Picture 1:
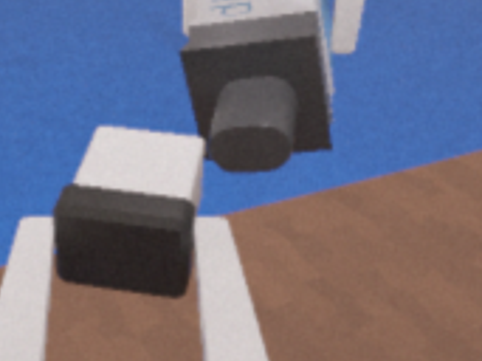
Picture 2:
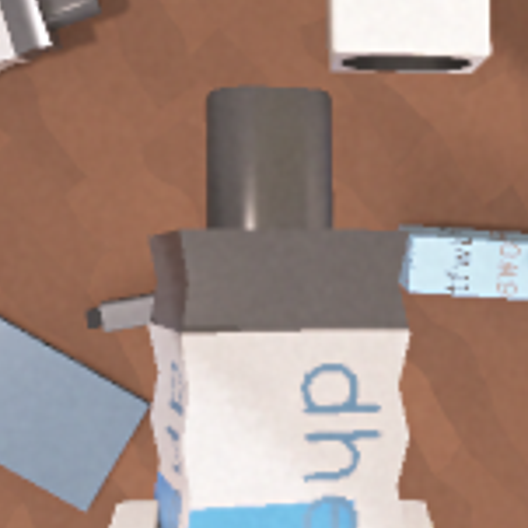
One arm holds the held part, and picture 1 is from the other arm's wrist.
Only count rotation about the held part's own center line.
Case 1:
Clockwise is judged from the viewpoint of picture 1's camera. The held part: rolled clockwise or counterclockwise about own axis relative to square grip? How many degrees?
Counterclockwise, 14°
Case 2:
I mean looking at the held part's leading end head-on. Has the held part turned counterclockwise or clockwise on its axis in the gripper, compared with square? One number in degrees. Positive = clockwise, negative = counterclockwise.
-14
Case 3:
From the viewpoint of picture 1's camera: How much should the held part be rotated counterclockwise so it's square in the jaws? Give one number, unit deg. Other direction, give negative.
-14
